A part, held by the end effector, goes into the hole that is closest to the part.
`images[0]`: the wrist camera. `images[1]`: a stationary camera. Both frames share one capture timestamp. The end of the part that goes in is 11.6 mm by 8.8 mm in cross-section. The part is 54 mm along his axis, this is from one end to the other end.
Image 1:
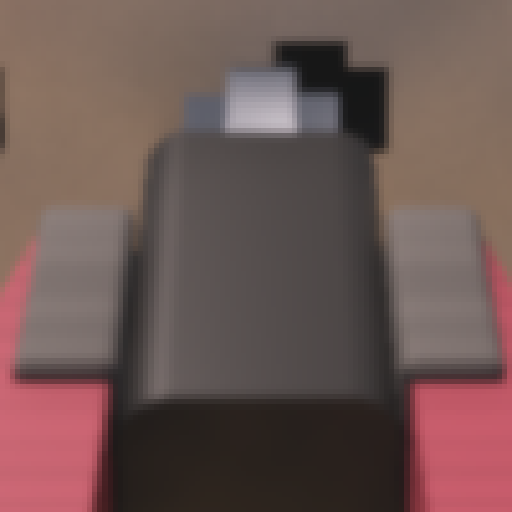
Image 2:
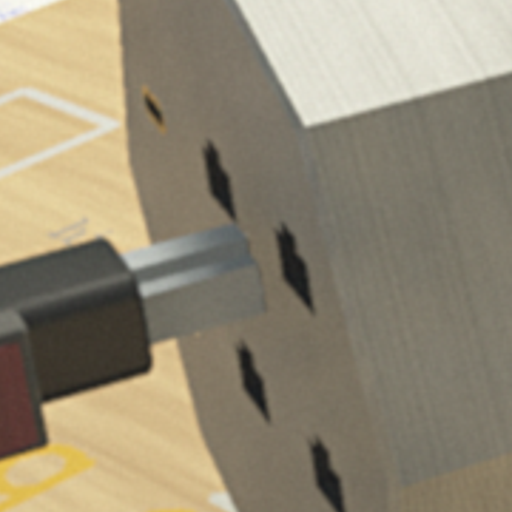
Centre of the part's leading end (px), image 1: (261,133)
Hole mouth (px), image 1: (310,110)
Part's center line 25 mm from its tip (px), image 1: (260,277)
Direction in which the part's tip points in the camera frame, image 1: [-0.03, -0.40, 0.92]
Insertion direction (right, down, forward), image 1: [-0.03, -0.40, 0.92]
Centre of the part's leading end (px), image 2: (248,269)
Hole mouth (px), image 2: (294,271)
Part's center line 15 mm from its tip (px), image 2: (130,303)
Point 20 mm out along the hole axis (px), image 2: (136,316)
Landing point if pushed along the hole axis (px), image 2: (284,259)
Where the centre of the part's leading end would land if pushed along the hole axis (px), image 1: (261,110)
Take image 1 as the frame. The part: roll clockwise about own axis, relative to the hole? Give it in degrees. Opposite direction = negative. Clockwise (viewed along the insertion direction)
0.0
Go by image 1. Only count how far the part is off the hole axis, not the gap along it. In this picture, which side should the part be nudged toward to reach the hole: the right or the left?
It should be nudged toward the right.
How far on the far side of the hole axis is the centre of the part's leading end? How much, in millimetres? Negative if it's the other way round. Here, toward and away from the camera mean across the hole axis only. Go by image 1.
-0.1
